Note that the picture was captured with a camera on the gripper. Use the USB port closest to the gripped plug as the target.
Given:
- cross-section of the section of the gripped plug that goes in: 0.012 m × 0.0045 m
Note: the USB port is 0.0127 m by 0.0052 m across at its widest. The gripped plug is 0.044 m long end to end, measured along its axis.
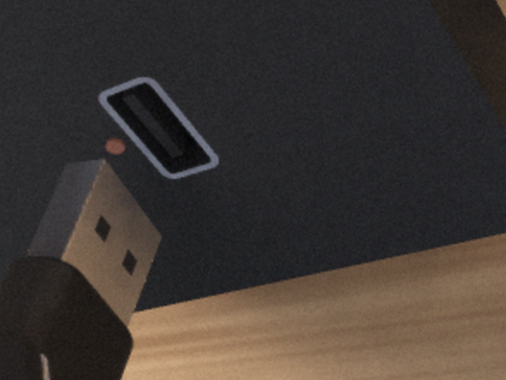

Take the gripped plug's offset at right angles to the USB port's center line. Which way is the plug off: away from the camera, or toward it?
toward

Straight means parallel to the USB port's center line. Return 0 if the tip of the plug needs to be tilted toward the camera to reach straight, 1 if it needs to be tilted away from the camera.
1

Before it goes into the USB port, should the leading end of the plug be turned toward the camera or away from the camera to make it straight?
away

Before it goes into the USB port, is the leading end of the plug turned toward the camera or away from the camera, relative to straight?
toward

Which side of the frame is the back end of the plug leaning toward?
Left

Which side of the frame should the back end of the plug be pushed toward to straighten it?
Right

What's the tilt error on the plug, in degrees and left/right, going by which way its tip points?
6° right

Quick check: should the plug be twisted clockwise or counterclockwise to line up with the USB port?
counterclockwise

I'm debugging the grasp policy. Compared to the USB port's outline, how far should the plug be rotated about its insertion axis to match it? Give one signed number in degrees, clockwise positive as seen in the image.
-6°

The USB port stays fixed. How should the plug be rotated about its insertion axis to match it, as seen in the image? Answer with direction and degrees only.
counterclockwise 6 degrees

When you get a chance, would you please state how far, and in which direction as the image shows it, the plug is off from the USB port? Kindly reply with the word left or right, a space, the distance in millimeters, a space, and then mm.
left 2.5 mm
